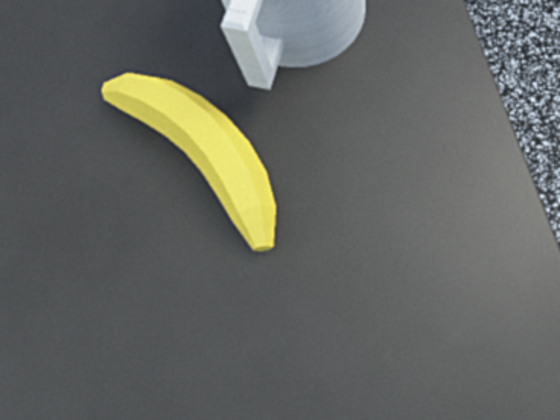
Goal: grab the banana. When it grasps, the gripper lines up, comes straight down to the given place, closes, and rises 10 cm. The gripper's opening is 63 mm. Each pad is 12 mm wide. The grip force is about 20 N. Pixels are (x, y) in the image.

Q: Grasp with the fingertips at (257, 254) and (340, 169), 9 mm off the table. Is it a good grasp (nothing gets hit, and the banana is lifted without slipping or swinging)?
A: No.
